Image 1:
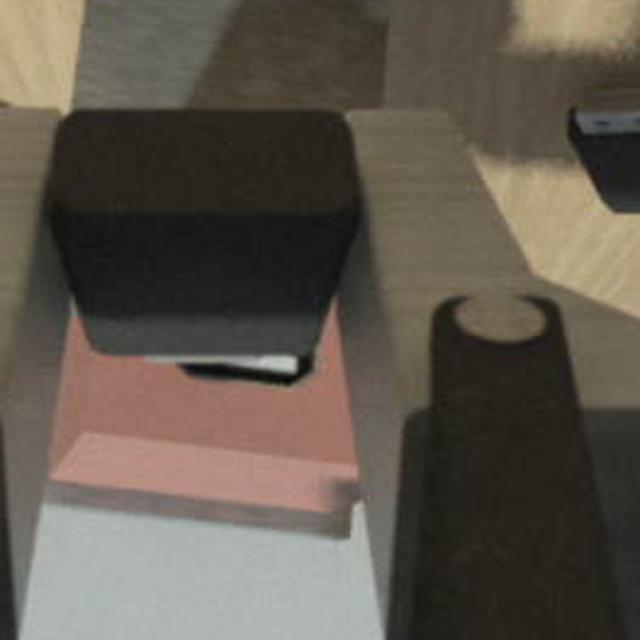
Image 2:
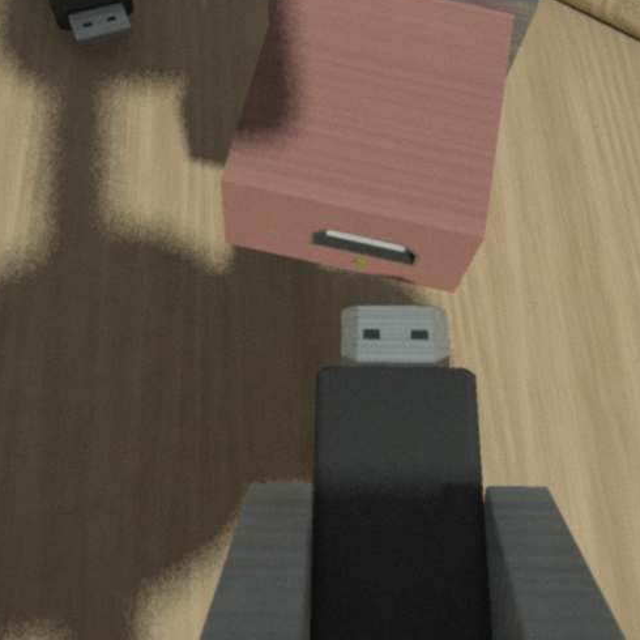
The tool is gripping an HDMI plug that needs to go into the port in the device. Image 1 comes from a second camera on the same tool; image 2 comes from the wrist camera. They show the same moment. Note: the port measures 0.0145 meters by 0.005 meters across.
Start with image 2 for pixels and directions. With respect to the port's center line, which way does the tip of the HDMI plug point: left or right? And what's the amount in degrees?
11 degrees left
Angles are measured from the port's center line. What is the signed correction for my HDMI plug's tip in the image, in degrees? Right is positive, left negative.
11°
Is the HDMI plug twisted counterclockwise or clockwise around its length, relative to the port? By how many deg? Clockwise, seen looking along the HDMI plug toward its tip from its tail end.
5 degrees counterclockwise
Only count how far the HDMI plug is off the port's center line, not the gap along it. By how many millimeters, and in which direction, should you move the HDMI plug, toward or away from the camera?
0.7 mm away from the camera
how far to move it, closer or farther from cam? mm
farther, 0.7 mm
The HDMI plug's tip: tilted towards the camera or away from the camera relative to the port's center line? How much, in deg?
0 degrees
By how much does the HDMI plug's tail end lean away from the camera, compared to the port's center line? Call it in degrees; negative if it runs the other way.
0
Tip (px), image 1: [203, 338]
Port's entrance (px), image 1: [242, 355]
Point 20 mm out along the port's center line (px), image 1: [290, 310]
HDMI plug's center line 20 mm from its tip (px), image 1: [203, 283]
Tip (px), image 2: [393, 310]
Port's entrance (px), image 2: [364, 246]
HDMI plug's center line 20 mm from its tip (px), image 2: [396, 461]
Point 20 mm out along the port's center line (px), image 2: [336, 381]
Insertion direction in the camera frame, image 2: [0.19, -0.87, 0.45]
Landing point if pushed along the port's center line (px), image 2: [404, 251]
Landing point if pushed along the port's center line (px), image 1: [186, 357]
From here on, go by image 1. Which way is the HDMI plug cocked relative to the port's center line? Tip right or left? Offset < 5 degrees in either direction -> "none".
Right
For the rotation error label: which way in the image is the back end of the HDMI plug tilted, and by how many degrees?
Left, 11°
